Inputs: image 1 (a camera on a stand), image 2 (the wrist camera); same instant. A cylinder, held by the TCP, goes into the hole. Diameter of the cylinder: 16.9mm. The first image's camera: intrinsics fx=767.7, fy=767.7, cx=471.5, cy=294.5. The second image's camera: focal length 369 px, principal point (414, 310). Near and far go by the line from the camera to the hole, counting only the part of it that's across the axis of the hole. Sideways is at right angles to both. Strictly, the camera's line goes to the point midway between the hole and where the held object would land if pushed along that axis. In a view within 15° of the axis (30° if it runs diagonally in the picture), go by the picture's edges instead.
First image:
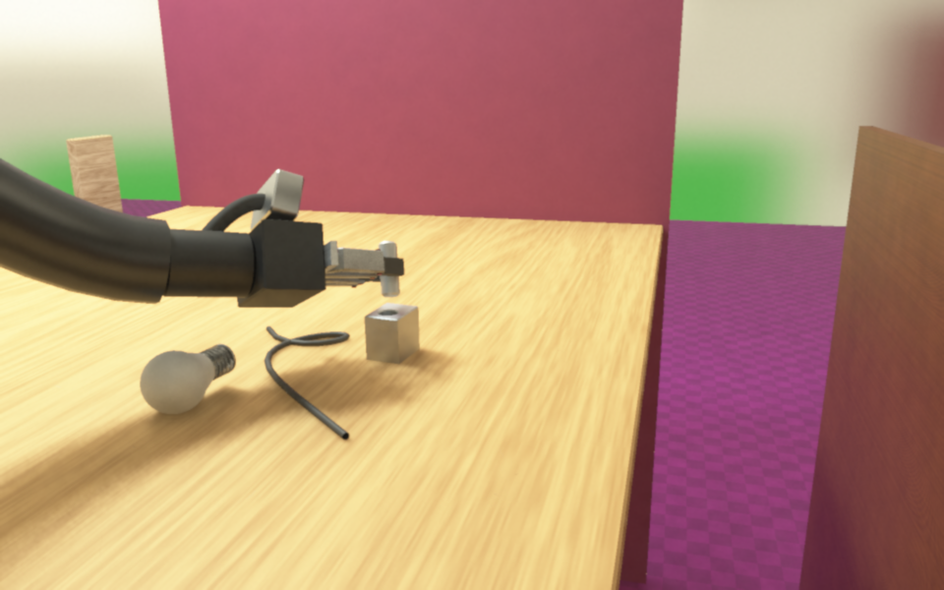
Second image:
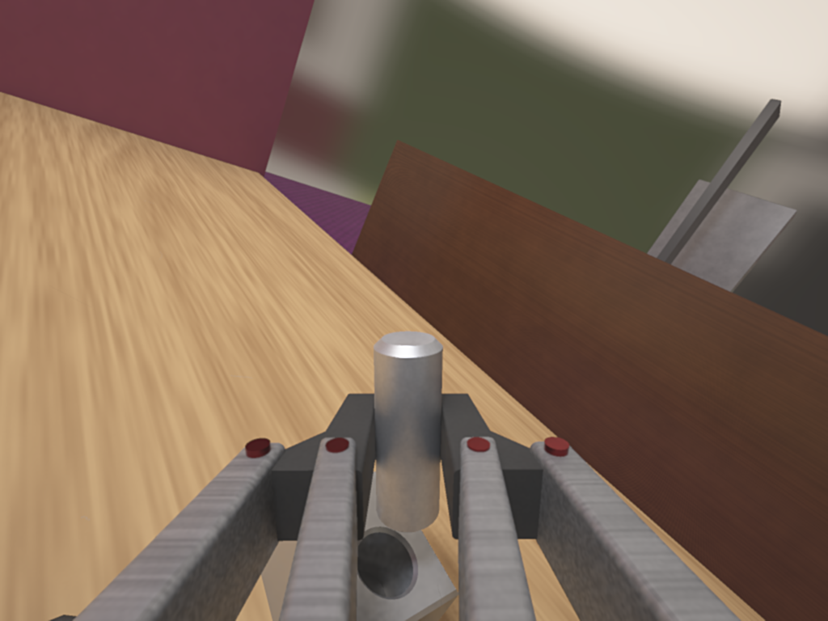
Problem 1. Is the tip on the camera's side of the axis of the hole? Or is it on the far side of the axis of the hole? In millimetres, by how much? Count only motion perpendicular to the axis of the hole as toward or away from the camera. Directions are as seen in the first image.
Far side, 1.7 mm
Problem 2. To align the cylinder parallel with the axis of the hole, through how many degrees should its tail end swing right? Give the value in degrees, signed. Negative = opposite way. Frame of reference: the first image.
+1.4
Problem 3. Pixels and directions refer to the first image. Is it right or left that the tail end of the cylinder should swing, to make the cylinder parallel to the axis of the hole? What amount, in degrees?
Right, 1.4 degrees
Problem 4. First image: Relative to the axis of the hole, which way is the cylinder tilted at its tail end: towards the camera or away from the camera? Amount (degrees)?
Away, 26.1 degrees
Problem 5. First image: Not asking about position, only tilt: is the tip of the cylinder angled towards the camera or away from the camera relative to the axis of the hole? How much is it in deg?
Towards, 26.1 degrees
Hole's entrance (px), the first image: (388, 312)
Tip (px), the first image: (390, 296)
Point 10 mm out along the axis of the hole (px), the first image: (387, 301)
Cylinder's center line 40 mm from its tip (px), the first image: (388, 252)
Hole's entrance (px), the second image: (386, 560)
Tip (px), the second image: (408, 513)
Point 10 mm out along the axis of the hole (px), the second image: (401, 537)
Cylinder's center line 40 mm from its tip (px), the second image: (408, 374)
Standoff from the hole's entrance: 14.7 mm
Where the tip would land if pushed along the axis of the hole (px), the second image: (386, 547)
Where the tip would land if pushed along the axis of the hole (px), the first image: (391, 311)
